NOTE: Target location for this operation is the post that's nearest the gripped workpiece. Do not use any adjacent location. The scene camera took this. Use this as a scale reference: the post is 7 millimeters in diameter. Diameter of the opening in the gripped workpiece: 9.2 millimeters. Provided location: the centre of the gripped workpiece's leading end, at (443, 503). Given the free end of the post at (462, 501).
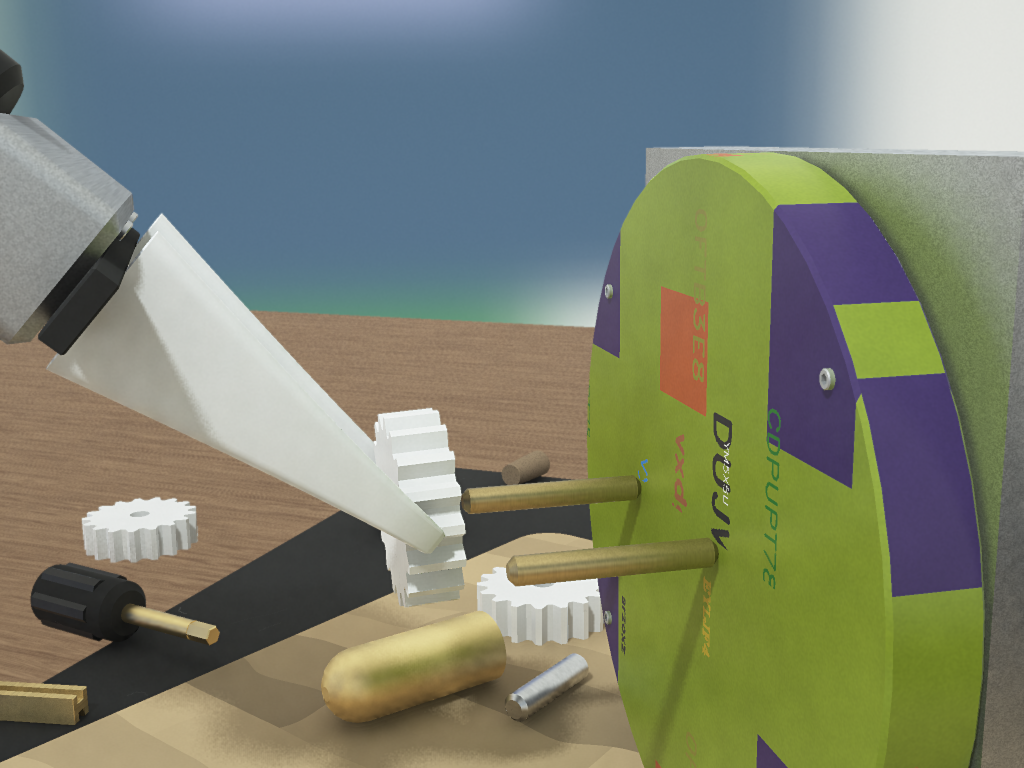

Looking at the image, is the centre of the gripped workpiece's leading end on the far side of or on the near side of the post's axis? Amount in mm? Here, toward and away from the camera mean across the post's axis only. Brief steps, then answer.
Leading end at (443, 503), post at (462, 501)
Gap along the axis ≈ 5.2 mm
Pushed straight on, it lands at (462, 501)
Its miss has a component of 0.0 px to the far side
Scale that way ≈ 0.64 px/mm
Offset = 0.0 / 0.64 = 0.0 mm
Final answer: 0.0 mm
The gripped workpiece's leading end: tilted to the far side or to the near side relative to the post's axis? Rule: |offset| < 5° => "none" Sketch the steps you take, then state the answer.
If it were straight, the gripped workpiece would be seen about 81° from end-on
It's seen about 80° from end-on
Its rear end leans 81 - 80 = 1° to the near side, so its leading end points to the far side
Final answer: none
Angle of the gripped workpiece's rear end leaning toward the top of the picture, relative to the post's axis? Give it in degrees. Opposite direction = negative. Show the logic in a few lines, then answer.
Leading end at (443, 503)
10 mm back along its center line: (407, 508)
If it were straight, that would be at (406, 506)
The difference has a component of 1.9 px toward the bottom of the picture
At about 3.76 px/mm, that's 1.9 / 3.76 = 0.5 mm
Its rear end leans asin(0.5 / 10) = 3° that way, so its leading end points toward the top of the picture
Final answer: -3
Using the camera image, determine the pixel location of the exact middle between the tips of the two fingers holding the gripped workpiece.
(416, 511)
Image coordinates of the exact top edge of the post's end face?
(461, 494)
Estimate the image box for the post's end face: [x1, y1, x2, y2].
[461, 494, 463, 508]
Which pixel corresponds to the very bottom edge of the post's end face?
(463, 508)
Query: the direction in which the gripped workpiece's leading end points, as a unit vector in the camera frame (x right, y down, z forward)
[0.96, -0.11, 0.24]
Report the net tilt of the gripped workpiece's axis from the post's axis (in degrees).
3°
